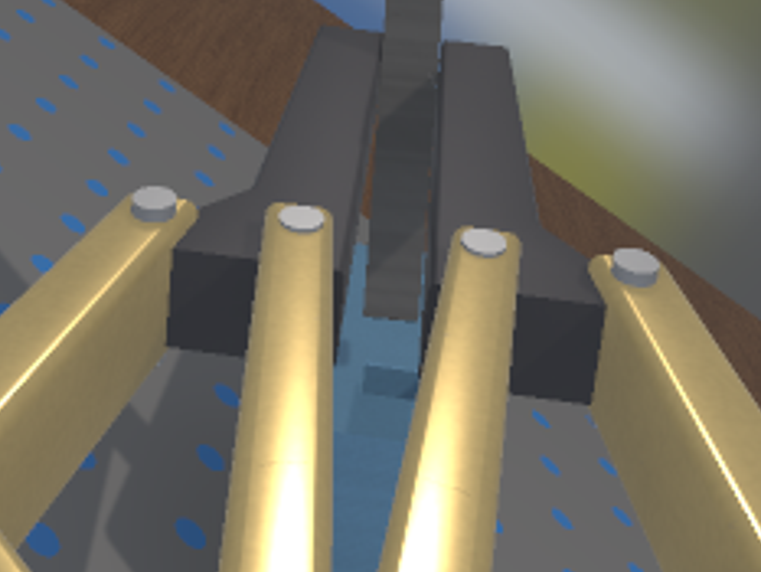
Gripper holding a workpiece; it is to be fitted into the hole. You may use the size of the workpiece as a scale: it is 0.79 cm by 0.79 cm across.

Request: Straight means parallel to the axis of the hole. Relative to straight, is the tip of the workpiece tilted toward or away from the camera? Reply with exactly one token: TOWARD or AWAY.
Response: AWAY
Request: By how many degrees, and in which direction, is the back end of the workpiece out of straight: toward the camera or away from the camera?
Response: 3°, toward the camera
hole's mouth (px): (394, 381)
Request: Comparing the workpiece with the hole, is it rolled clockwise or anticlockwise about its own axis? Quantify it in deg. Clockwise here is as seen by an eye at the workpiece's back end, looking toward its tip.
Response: Unclear from this view: somewhere between 17° clockwise and 12° anticlockwise. I'd look again from closer, or from another side.
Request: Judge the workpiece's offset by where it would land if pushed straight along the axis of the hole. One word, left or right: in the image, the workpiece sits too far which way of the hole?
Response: left
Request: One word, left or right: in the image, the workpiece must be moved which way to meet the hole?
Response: right
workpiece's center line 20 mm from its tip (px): (401, 174)
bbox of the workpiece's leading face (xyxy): [362, 292, 419, 323]
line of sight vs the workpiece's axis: 64°
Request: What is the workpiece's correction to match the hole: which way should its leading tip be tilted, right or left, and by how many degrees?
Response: Left, 3 degrees
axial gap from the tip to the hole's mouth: 10.5 mm
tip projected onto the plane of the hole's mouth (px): (382, 377)
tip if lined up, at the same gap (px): (403, 310)
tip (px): (391, 307)
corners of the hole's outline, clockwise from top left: (365, 362), (425, 371), (425, 401), (362, 391)
